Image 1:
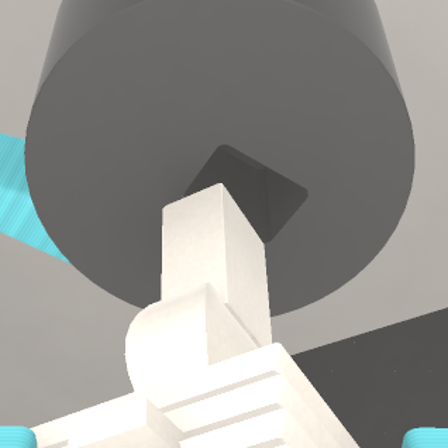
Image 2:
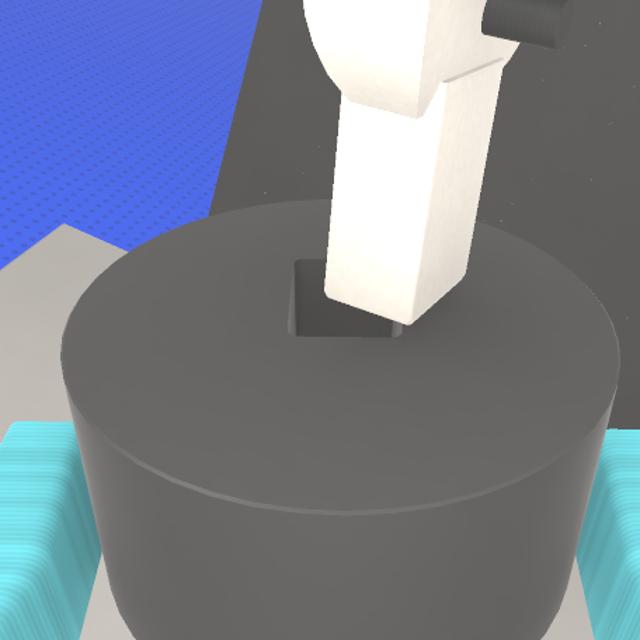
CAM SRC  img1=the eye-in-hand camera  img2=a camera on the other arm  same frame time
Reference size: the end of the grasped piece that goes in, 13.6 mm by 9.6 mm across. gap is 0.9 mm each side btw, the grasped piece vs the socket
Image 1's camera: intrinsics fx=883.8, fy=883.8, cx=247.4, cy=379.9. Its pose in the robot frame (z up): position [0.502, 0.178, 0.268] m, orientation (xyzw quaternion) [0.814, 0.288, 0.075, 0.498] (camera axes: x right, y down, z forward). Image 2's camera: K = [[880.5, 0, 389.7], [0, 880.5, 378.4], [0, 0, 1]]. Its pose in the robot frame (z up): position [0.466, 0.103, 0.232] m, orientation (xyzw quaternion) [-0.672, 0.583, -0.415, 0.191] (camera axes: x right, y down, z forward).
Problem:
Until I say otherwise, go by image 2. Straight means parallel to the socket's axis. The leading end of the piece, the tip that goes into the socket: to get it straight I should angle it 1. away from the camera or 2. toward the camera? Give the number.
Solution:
1

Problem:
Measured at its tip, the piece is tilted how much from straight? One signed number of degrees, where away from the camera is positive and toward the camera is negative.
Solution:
-4.6°

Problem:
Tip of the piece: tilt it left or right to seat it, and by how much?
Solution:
Right by 4.4°

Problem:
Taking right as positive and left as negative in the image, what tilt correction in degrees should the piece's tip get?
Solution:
4.4°

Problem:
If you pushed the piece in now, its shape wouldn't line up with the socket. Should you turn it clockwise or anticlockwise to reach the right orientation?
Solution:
Turn it anticlockwise.

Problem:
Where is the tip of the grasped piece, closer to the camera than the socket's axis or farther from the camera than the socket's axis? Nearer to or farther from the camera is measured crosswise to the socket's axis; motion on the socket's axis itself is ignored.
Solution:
Closer

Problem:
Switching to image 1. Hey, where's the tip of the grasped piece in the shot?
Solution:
[214, 224]

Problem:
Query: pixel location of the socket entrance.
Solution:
[245, 196]

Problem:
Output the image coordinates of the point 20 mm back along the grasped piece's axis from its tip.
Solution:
[218, 330]

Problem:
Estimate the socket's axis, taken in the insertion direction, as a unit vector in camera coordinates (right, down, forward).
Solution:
[-0.03, -0.73, 0.68]

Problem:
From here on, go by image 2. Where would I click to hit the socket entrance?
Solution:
[345, 295]

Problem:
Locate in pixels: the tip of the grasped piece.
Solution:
[396, 287]

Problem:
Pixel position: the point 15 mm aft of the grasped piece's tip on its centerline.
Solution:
[416, 141]

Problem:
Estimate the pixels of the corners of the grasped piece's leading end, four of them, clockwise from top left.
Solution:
[326, 296], [386, 254], [462, 278], [409, 325]

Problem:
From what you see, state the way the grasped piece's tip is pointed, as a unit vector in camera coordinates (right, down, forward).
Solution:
[-0.12, 0.84, 0.53]

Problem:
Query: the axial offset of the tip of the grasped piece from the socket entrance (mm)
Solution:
2

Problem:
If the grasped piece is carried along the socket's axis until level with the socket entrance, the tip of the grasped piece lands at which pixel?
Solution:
[395, 306]

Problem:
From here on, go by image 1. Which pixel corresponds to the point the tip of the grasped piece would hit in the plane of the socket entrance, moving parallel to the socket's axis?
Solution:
[214, 215]

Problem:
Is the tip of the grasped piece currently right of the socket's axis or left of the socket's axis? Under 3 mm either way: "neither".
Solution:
Left
